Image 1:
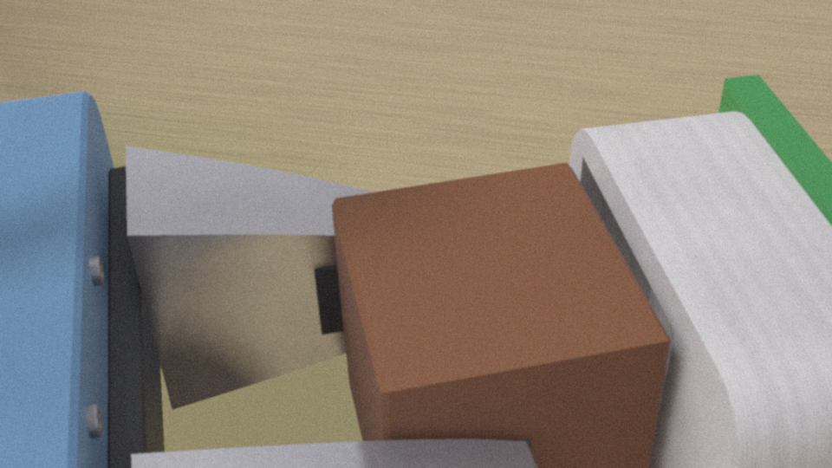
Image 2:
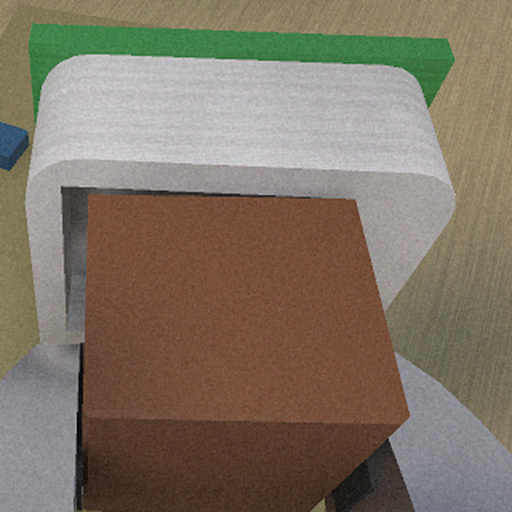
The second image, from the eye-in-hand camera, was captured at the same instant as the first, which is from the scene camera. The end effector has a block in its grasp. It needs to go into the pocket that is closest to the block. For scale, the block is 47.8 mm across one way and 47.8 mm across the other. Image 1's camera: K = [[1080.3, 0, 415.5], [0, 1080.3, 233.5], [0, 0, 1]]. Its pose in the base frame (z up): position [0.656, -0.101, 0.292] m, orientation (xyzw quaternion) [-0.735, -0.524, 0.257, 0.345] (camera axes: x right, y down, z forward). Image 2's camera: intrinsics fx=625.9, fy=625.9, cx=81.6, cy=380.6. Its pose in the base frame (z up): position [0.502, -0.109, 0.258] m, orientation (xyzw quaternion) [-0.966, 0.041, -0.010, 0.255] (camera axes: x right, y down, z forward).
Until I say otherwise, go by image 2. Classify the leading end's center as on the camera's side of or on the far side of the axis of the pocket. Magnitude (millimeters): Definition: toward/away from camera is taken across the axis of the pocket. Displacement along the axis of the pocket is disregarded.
2.6 mm to the camera's side

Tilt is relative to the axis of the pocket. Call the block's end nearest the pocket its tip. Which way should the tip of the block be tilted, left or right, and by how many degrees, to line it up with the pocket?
Right, 2 degrees

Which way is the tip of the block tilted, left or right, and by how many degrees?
Left, 2 degrees

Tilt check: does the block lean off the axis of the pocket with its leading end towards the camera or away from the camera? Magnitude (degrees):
1 deg towards
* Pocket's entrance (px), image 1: (610, 335)
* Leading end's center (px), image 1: (605, 343)
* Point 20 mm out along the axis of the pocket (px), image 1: (506, 350)
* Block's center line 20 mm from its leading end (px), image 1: (499, 362)
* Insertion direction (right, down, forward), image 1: [0.98, -0.12, 0.13]
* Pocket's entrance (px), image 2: (173, 275)
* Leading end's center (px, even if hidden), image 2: (199, 276)
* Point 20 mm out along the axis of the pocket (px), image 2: (174, 351)
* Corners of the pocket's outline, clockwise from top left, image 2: (60, 185), (321, 197), (258, 341), (66, 331)
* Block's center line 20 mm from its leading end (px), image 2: (206, 356)
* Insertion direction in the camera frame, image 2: [0.06, -0.87, 0.49]
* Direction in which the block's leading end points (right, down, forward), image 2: [0.02, -0.88, 0.48]
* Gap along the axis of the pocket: 2.9 mm
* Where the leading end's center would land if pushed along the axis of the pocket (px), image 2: (199, 265)
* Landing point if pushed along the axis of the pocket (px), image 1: (620, 341)

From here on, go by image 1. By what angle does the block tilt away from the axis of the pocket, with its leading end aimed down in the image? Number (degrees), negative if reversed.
-2

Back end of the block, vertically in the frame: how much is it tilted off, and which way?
2°, down
